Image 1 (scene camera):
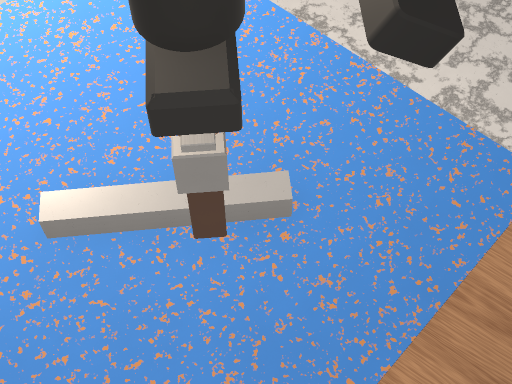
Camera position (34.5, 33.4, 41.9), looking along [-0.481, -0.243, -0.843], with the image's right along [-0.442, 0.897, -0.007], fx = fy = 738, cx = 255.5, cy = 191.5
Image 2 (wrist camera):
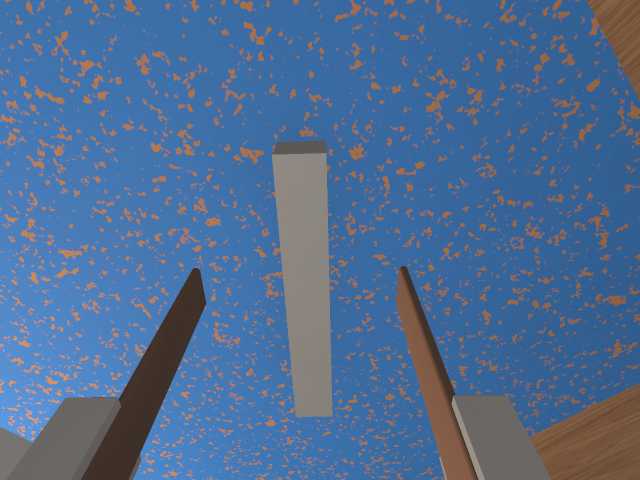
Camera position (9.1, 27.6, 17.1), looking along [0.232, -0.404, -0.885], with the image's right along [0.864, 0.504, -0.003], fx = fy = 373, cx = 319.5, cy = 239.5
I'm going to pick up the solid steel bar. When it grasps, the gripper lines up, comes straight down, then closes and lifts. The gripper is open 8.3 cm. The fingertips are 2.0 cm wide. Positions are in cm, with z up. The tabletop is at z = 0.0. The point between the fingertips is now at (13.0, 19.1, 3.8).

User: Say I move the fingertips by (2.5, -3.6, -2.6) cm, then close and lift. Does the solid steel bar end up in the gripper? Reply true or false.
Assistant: true

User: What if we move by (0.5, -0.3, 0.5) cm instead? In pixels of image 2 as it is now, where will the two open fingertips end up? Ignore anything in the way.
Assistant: (209, 303) and (404, 301)

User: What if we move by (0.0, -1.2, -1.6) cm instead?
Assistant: (203, 286) and (376, 284)
